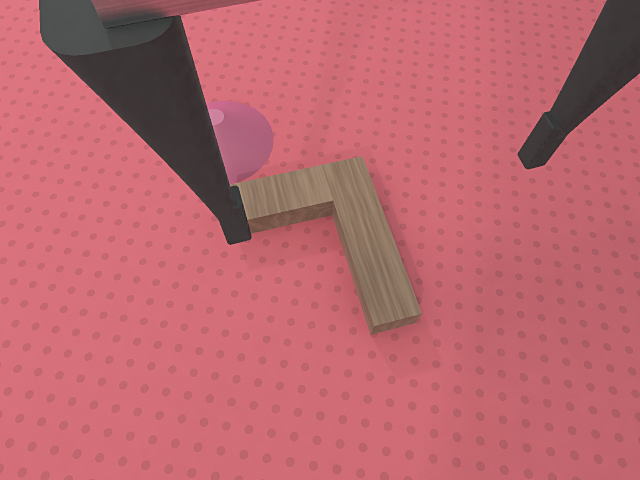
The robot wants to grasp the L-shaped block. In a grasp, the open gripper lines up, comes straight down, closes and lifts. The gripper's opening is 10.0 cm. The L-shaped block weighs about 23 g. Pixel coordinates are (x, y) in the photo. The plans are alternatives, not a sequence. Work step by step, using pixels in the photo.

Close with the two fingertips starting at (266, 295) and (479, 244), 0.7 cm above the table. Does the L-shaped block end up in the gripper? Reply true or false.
Way in: clear.
The fingers overlap it by 0.7 cm from their tips.
Width at the pads: 2.0 cm
Once gripped, the pads press on it head-on.
Weight: about 23 g
Center of mass: (333, 225), 2.9 cm horizontally from the middle of where it's gripped
The pads can hold that.
Answer: true

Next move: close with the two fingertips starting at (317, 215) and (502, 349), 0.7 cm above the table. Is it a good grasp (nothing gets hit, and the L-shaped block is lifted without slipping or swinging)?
Way in: a finger hits the L-shaped block at (320, 202).
Answer: No
